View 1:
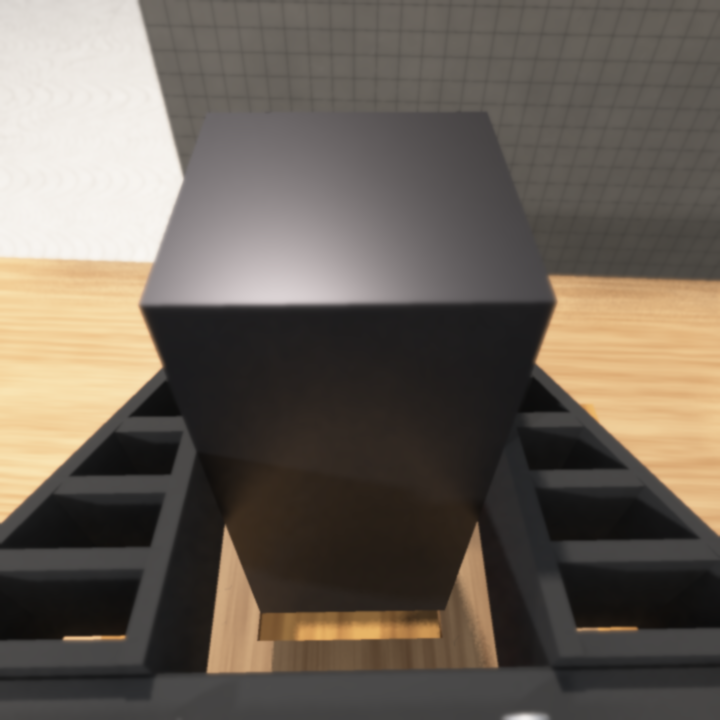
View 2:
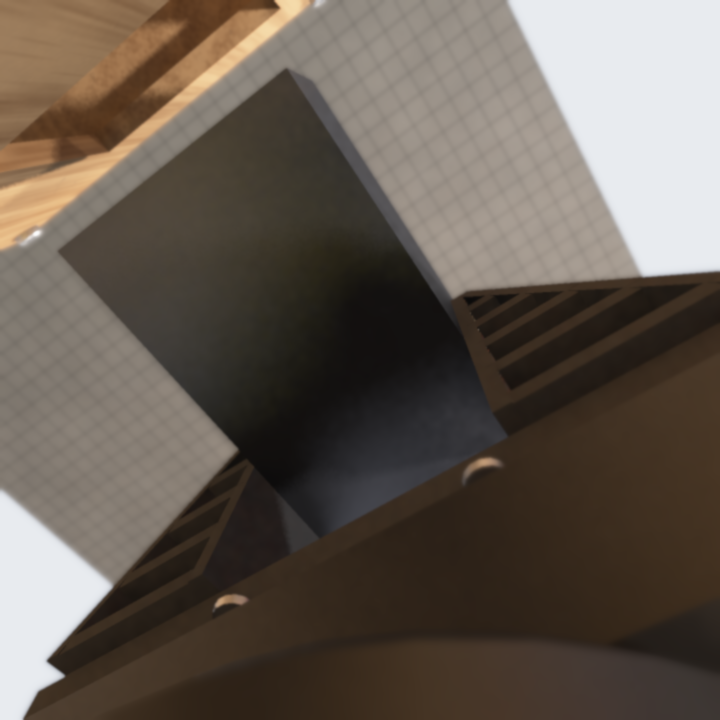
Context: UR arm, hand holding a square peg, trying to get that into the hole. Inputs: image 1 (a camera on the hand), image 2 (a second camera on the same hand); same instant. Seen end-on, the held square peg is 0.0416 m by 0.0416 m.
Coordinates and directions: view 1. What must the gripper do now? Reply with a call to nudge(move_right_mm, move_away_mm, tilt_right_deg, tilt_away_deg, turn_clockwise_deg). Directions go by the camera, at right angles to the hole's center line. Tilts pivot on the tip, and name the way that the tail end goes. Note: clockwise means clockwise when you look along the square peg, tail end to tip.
nudge(-0.8, -0.8, 0, 0, 0)
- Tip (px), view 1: (352, 524)
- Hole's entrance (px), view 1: (349, 549)
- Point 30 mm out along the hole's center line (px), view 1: (348, 494)
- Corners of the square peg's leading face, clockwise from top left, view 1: (275, 454), (427, 452), (444, 610), (260, 613)
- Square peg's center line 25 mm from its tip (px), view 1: (351, 473)
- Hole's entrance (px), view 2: (152, 78)
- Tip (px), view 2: (203, 153)
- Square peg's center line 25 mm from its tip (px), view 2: (293, 272)
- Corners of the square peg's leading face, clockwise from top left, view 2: (56, 251), (286, 67), (312, 80), (154, 204)
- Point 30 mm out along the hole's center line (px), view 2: (268, 234)
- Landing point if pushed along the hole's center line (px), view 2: (150, 82)
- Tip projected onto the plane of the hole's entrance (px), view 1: (352, 546)
